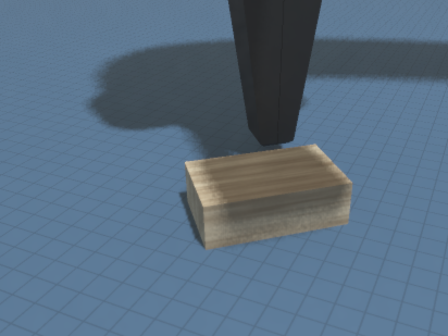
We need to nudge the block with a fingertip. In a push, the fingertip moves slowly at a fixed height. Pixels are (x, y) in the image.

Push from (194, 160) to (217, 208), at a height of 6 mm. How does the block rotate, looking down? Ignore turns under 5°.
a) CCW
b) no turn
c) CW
a

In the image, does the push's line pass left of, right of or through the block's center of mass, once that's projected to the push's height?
Left of it

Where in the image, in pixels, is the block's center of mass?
(265, 192)

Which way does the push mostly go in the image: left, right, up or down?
down
